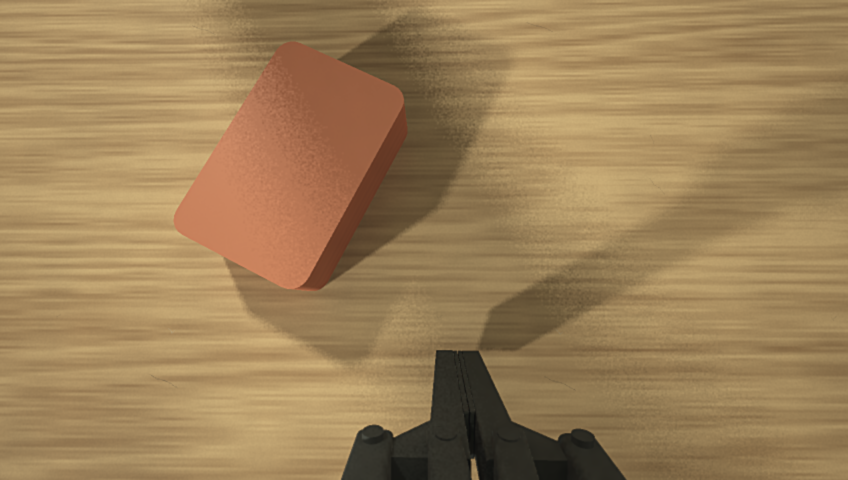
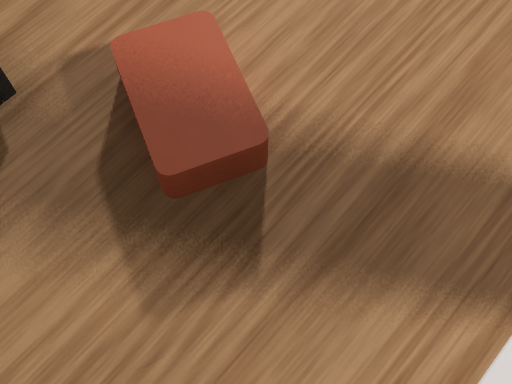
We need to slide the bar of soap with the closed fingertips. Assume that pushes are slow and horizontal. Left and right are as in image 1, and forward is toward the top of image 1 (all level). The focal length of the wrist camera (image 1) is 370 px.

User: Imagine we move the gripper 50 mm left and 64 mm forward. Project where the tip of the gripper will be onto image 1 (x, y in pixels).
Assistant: (327, 194)

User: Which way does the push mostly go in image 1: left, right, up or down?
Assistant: up

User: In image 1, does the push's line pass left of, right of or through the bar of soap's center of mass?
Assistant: Through it

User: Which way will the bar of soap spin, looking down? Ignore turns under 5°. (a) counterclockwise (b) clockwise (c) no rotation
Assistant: c
